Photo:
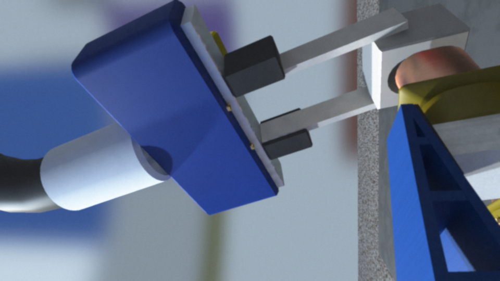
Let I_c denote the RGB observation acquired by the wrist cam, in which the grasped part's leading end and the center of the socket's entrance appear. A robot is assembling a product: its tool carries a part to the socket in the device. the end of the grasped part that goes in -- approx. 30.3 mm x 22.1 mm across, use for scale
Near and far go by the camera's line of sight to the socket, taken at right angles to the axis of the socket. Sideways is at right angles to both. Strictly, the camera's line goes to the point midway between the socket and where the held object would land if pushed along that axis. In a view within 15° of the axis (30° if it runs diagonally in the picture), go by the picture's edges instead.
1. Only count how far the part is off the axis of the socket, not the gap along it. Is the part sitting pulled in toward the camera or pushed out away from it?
Pulled in toward the camera, 7.9 mm.
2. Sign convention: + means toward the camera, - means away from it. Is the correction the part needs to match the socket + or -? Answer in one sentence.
The correction is -.
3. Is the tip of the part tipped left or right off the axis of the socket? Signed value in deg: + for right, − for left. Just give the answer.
3
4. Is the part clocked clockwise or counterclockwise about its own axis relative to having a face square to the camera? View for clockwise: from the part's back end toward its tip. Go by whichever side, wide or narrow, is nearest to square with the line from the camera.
Clockwise
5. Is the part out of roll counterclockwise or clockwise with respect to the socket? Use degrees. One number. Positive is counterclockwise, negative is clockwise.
2
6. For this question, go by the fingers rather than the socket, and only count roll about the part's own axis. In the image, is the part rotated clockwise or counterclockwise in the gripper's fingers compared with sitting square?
counterclockwise
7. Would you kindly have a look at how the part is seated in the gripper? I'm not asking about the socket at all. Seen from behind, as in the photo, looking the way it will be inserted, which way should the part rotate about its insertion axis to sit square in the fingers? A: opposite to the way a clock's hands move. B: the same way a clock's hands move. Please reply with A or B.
B
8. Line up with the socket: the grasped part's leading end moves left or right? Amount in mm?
Left, 4.6 mm
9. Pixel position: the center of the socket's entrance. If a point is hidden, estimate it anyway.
(419, 73)
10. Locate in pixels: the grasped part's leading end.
(429, 68)
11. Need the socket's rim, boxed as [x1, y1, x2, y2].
[387, 51, 452, 94]
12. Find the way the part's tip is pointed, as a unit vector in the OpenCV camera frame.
[0.04, -0.71, 0.70]
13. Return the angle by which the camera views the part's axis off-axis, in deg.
41°
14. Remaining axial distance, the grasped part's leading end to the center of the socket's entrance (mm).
9.4 mm
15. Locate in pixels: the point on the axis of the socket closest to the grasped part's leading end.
(427, 84)
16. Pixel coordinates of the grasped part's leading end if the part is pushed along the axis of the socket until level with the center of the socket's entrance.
(420, 58)
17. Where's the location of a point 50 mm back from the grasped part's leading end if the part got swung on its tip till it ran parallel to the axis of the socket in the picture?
(491, 144)
